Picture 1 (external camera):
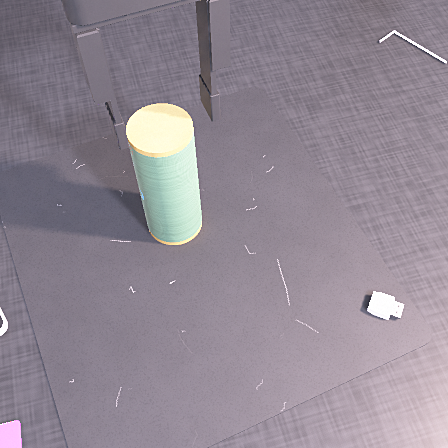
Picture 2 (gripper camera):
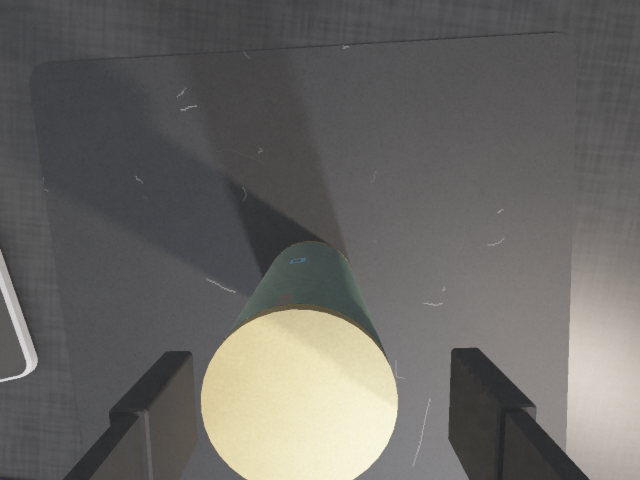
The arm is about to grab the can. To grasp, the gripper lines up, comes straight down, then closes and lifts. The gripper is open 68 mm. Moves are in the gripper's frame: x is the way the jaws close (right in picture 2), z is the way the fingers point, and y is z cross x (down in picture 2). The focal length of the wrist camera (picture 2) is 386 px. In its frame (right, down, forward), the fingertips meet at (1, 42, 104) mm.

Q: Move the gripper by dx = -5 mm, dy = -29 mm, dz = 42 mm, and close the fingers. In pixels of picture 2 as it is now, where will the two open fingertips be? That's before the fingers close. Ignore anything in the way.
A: (214, 260) and (399, 258)

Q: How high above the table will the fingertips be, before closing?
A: 92 mm

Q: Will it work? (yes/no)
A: no

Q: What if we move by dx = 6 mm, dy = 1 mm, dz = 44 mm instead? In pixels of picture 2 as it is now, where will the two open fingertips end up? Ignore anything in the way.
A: (249, 337) and (427, 335)

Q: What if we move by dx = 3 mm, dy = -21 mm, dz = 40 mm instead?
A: (236, 283) and (423, 281)

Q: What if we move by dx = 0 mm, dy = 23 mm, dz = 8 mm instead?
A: (208, 454) and (437, 451)

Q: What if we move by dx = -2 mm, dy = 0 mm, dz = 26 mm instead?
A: (213, 356) and (416, 354)
